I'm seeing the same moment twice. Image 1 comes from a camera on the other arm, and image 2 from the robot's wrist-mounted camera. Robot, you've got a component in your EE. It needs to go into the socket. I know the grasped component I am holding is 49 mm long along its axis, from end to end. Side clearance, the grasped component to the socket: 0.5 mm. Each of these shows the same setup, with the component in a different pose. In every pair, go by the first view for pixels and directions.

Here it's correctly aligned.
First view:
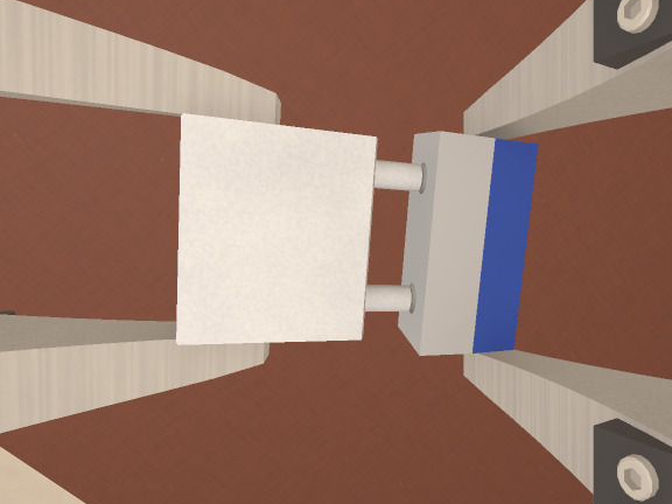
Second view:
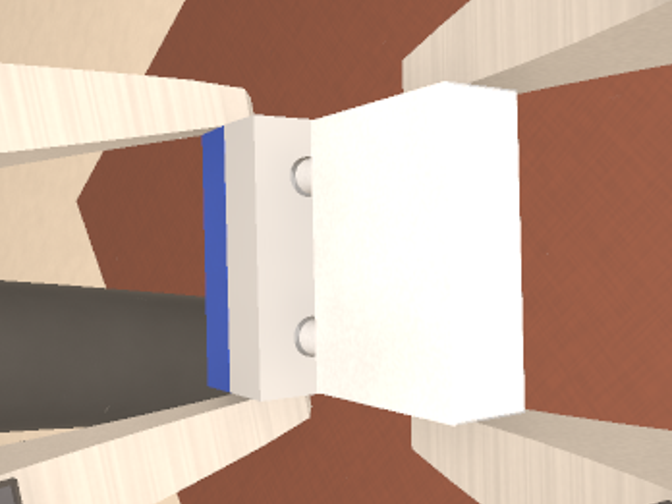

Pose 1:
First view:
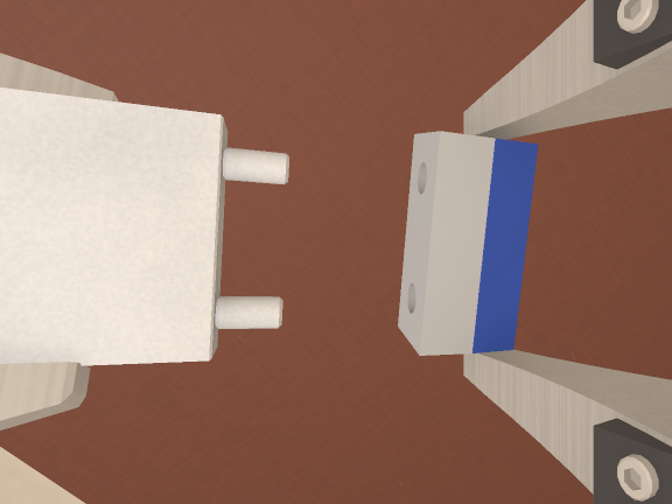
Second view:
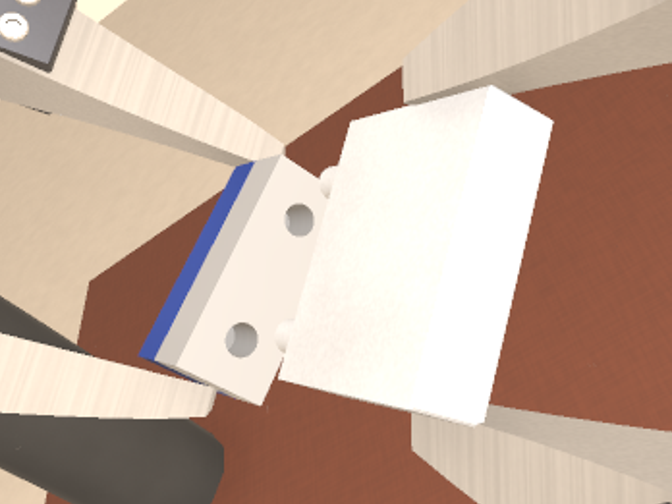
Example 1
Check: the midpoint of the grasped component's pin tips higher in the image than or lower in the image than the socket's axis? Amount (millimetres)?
Lower, 1.6 mm

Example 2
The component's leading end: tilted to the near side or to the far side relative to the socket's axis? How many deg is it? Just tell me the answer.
0°

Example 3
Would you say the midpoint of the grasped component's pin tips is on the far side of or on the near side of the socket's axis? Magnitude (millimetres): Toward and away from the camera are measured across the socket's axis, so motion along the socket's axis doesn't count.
Near side, 7.7 mm

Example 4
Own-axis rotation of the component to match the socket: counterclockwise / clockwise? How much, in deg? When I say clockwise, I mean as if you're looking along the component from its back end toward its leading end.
Clockwise, 10°
